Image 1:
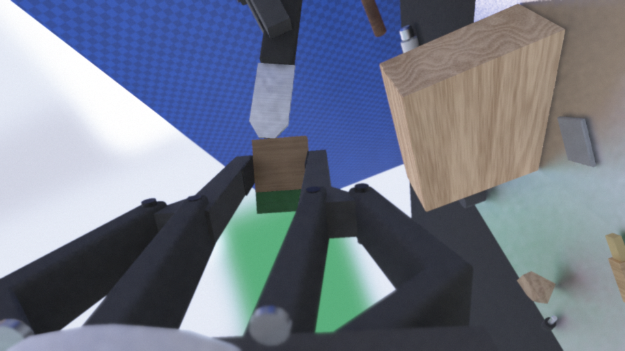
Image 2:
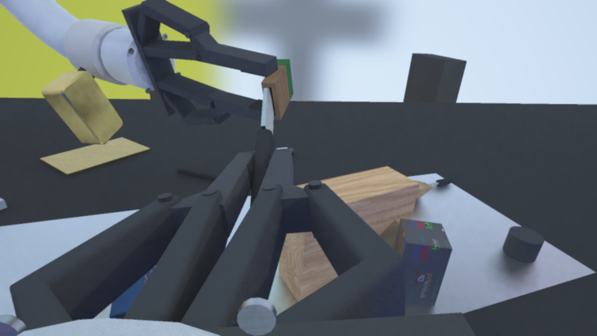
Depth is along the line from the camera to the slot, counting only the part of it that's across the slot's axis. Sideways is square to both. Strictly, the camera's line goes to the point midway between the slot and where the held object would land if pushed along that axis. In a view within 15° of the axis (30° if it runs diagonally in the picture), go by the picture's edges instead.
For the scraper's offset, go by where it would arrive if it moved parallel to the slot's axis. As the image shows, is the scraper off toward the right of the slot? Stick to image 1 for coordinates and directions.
No

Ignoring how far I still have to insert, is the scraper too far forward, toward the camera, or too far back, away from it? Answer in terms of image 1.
It's too far back.

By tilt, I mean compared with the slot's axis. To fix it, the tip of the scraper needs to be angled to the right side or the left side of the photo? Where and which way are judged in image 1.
It needs to be angled to the right side.

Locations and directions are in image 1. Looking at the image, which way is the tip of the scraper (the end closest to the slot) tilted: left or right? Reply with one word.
left

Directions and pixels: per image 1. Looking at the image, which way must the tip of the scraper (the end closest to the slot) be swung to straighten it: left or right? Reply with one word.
right

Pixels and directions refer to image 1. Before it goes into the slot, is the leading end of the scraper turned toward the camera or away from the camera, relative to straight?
toward
